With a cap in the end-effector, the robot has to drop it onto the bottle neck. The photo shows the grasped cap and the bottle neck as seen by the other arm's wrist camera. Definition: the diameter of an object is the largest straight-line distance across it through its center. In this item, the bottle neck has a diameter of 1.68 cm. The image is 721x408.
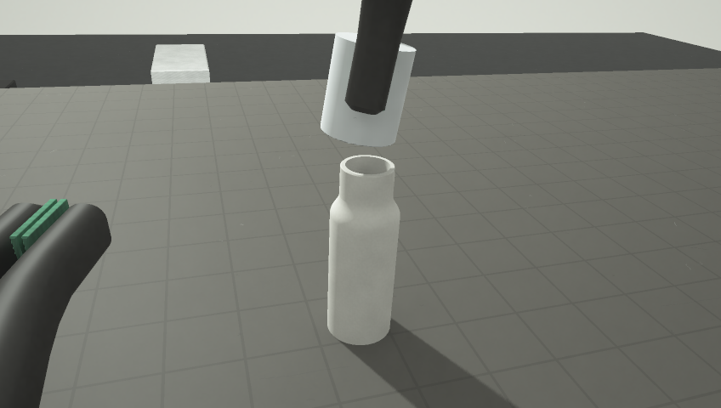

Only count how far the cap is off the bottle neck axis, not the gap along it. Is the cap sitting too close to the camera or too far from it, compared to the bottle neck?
Too close
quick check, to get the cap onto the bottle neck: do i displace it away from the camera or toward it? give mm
away from the camera, 2.3 mm
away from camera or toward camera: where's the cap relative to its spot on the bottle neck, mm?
toward camera, 2.3 mm
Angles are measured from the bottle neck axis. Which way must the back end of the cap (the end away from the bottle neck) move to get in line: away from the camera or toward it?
Toward it
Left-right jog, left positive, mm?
-3.5 mm
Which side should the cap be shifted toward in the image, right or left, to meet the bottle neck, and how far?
Right, 3.5 mm
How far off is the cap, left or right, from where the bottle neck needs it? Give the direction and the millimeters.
3.5 mm left
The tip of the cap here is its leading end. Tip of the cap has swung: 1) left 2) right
1
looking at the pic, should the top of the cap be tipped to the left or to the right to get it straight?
left
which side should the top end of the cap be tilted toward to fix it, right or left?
left
